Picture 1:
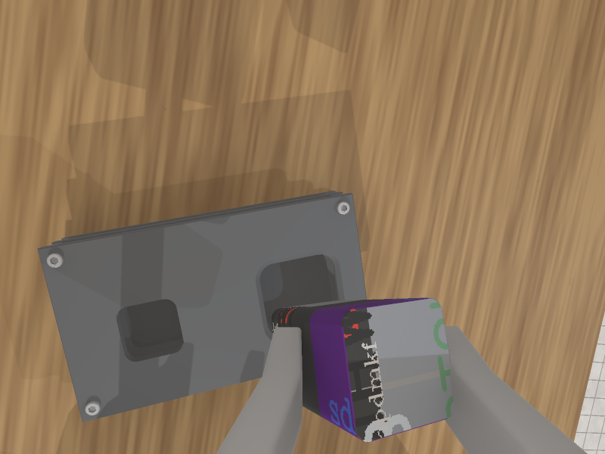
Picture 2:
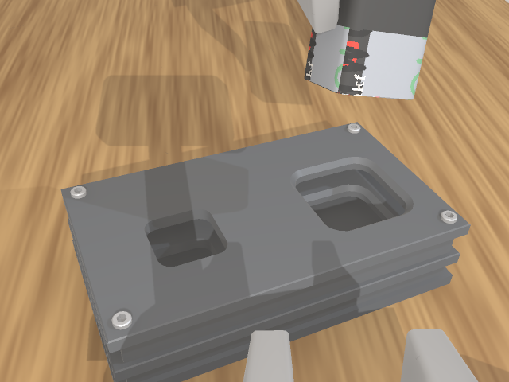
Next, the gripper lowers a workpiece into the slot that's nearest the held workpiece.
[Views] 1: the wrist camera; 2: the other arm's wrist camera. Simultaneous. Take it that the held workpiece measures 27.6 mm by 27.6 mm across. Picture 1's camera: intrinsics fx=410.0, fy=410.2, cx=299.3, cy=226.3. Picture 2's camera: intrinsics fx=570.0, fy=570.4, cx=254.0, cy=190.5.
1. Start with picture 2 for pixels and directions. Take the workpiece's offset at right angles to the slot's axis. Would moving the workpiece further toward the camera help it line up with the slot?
No
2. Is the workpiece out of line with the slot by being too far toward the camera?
Yes
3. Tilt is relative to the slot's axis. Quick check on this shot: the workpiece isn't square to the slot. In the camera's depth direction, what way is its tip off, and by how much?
Toward the camera, 20°
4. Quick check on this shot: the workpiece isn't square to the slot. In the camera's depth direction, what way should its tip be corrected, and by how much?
Away from the camera, 20°
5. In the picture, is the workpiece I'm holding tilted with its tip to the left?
Yes
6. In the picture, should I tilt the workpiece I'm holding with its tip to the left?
No
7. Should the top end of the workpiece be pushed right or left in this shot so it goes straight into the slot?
Left.
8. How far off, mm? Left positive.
4 mm
